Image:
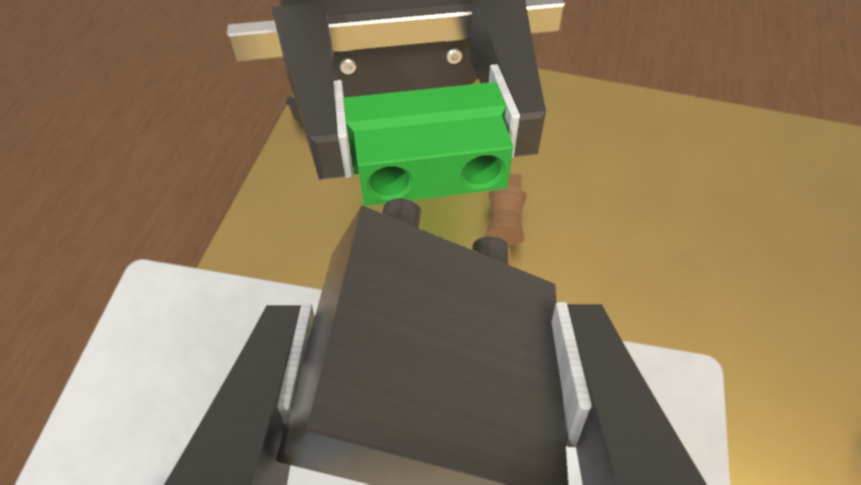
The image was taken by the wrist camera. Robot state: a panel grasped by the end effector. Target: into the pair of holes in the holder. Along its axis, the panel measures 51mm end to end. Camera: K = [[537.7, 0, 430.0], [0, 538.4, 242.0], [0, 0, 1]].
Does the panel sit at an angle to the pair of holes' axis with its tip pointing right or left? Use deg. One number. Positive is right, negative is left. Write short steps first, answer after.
Tip at (447, 228)
50 mm back along its center line: (423, 473)
If it were straight, that would be at (507, 470)
The difference has a component of 81.5 px left
At about 6.5 px/mm, that's 81.5 / 6.5 = 12.5 mm
Its back end leans asin(12.5 / 50) = 14° that way, so its tip points right
Final answer: 14
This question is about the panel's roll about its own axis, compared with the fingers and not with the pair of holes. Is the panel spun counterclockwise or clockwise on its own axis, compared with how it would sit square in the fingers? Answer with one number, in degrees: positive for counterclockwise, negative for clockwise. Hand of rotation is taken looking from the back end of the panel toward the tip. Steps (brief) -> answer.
Across its tip, its midline runs from (385, 203) to (505, 253)
Square in the fingers, that would run from (379, 224) to (516, 233)
So it's rolled about 27° clockwise
Final answer: -27
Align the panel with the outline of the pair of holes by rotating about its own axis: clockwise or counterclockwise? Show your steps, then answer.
Across its tip, its midline runs from (385, 203) to (505, 253)
Matched to the pair of holes, that would run from (379, 224) to (516, 233)
So it's rolled about 27° clockwise
Final answer: Counterclockwise
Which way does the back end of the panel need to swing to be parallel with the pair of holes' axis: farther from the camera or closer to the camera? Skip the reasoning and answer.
Farther
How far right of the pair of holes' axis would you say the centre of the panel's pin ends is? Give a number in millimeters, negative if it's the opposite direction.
-0.4
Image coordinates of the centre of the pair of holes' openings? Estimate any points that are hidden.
(436, 178)
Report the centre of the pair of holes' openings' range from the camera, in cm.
12.2 cm
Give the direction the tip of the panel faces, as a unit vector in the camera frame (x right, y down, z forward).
[0.09, -0.76, 0.64]
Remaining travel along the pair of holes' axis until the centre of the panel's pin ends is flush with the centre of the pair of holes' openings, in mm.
13.6 mm
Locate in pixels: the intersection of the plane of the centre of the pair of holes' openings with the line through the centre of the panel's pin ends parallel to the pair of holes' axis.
(436, 184)
